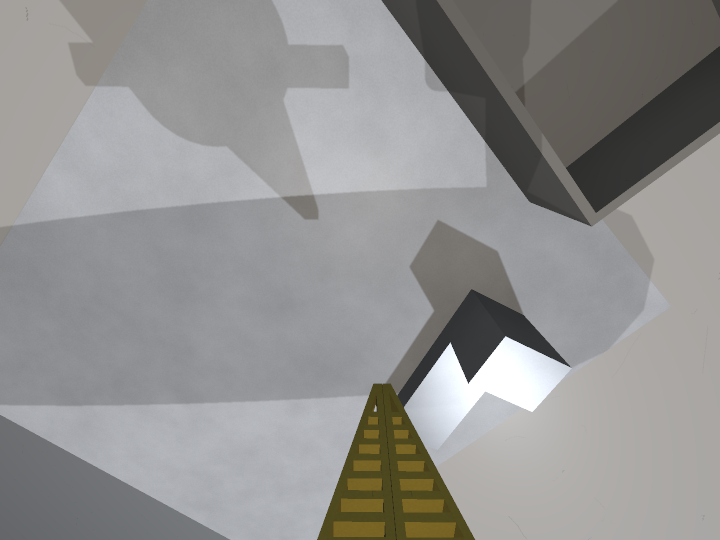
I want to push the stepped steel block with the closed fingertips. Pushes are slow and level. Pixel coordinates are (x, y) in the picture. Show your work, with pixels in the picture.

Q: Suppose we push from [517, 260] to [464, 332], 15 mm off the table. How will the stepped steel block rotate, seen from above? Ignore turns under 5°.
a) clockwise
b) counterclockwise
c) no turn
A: Center of mass: [471, 367]
Looking along the push, its line passes 15 mm right of the center of mass.
Pushing on the right turns it counterclockwise.
Answer: b
